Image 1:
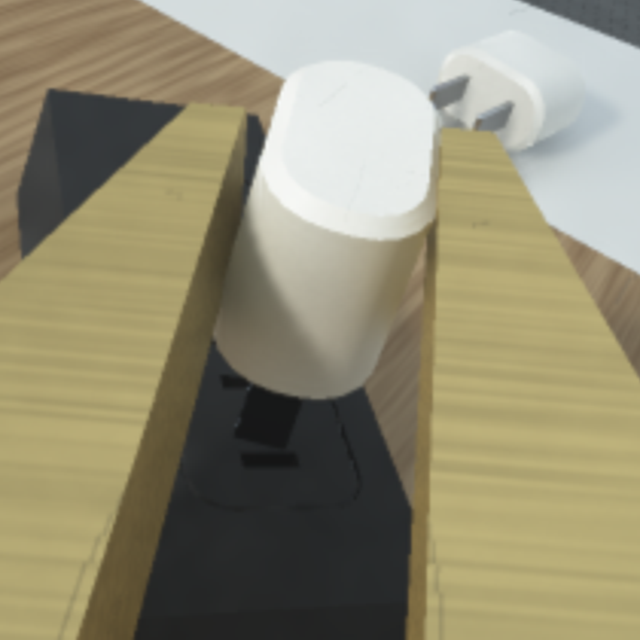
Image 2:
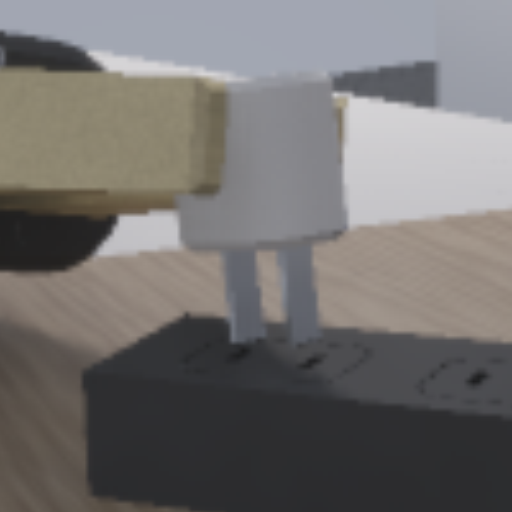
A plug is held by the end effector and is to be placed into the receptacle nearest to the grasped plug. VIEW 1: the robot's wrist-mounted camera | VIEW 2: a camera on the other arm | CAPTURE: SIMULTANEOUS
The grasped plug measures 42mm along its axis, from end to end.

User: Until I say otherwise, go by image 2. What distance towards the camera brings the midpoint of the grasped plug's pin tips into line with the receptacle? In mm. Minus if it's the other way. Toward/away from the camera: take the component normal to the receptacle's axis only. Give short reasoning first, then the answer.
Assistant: Image 2: leading end at (276, 342), receptacle at (275, 358)
Image 1: leading end at (268, 398), receptacle at (258, 419)
Let g be the gap along the axis, d the offset away from image 2's camera, and s the offset to the right in image 2
s ≈ 0.3 mm
In image 2 it looks 2.5 mm out along the axis: 0.96 g + 0.28 d = 2.5
In image 1 it looks 2.7 mm out along the axis: 0.77 g - 0.5 d + 0.4 s = 2.7
Solving: g = 2.8 mm, d = -0.8 mm
So: -0.8
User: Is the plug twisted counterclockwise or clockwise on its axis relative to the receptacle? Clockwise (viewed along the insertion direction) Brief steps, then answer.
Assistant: Across its leading end, its midline runs from (262, 346) to (290, 339)
Matched to the receptacle, that would run from (268, 346) to (284, 339)
So it's rolled about 21° clockwise
So: clockwise
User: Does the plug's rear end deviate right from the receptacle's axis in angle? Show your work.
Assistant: Leading end at (276, 342)
30 mm back along its center line: (254, 156)
If it were straight, that would be at (270, 157)
The difference has a component of 16.6 px left
At about 6.37 px/mm, that's 16.6 / 6.37 = 2.6 mm
Its rear end leans asin(2.6 / 30) = 5° that way, so its leading end points right
So: no
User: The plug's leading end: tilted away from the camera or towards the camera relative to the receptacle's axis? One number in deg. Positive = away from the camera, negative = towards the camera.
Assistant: -8
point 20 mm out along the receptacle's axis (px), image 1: (308, 286)
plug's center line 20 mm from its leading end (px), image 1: (310, 280)
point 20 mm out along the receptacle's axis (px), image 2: (271, 237)
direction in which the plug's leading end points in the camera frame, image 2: [0.12, 0.99, 0.09]
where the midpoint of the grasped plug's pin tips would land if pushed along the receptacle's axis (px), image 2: (277, 360)
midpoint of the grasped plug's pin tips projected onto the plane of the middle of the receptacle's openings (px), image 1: (262, 416)
